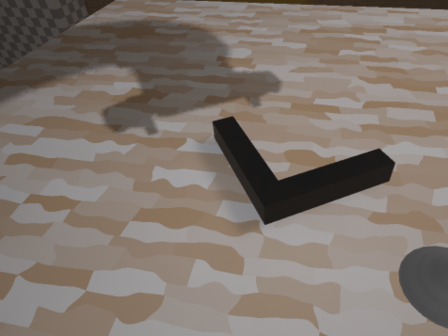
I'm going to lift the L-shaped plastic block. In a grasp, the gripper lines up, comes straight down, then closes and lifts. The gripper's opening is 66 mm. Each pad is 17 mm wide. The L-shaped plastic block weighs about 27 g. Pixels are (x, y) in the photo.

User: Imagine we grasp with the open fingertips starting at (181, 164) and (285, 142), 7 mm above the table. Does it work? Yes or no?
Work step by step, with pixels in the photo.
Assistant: Way in: clear.
The fingers overlap it by 7 mm from their tips.
Width at the pads: 16 mm
Once gripped, the pads press on it head-on.
Weight: about 27 g
Center of mass: (284, 171), 32 mm horizontally from the middle of where it's gripped
The pads can hold that.
Answer: Yes
